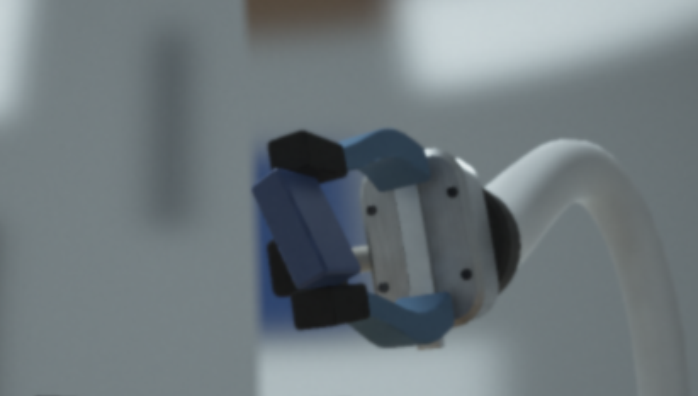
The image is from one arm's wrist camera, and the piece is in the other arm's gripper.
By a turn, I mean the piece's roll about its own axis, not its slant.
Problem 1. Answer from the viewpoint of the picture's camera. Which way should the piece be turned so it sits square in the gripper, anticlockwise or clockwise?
clockwise
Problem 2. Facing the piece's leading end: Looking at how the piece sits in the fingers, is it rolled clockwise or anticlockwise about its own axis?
anticlockwise
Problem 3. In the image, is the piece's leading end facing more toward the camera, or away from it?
toward
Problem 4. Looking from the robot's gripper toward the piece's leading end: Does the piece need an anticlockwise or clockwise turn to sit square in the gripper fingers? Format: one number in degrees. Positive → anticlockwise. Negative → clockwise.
+18.8
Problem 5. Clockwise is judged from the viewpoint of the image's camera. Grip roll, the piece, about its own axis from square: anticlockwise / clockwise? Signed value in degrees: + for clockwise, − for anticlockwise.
-18.8
